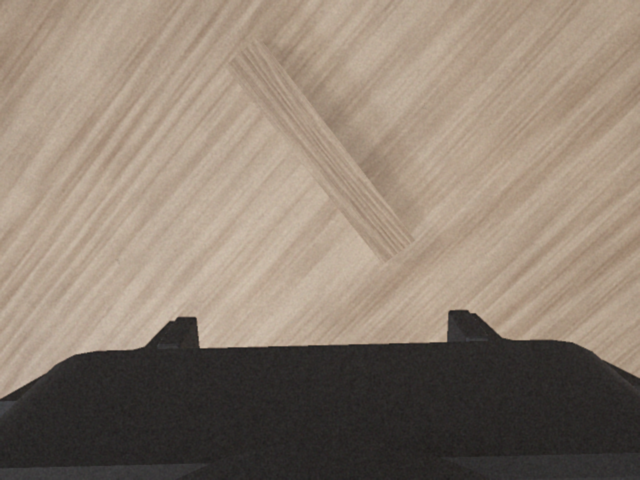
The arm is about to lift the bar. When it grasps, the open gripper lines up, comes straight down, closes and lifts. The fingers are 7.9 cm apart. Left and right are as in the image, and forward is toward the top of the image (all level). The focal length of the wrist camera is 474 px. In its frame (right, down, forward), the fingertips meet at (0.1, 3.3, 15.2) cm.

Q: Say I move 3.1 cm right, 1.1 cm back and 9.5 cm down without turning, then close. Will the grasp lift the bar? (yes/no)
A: no

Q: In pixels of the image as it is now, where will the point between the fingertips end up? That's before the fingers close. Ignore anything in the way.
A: (380, 278)

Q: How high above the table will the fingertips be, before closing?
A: 0.6 cm

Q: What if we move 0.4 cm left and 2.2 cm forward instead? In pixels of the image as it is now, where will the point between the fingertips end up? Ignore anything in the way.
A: (311, 278)

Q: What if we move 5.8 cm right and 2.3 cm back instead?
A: (496, 404)
